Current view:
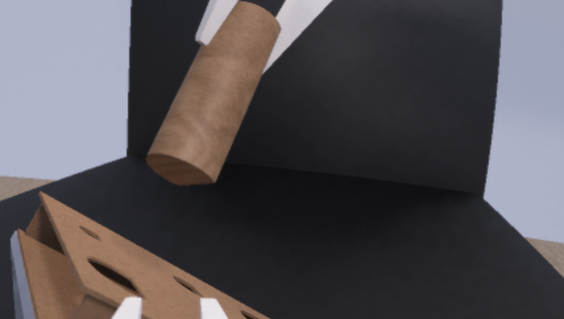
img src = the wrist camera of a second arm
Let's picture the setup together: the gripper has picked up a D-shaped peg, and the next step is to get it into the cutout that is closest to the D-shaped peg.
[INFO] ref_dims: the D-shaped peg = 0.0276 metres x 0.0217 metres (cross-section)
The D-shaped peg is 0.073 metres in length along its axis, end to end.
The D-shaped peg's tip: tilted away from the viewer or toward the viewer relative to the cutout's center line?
toward
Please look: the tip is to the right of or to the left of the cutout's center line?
left
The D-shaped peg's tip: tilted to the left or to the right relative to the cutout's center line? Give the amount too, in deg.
right, 7°
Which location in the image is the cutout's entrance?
(121, 278)
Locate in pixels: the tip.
(180, 173)
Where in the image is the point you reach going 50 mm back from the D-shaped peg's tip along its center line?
(230, 65)
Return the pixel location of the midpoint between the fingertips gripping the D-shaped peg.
(224, 61)
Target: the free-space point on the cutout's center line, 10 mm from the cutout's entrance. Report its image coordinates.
(136, 254)
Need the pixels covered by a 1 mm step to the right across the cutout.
2.8
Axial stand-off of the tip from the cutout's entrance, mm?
42.8 mm
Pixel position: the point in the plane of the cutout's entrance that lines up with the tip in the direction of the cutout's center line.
(118, 272)
